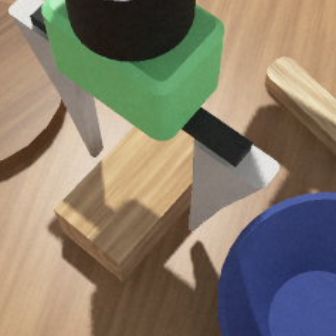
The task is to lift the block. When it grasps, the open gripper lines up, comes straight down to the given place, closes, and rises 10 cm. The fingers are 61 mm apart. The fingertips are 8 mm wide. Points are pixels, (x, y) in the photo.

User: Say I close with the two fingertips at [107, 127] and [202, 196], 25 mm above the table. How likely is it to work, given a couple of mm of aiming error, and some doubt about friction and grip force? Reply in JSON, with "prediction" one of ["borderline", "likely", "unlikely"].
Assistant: {"prediction": "likely"}
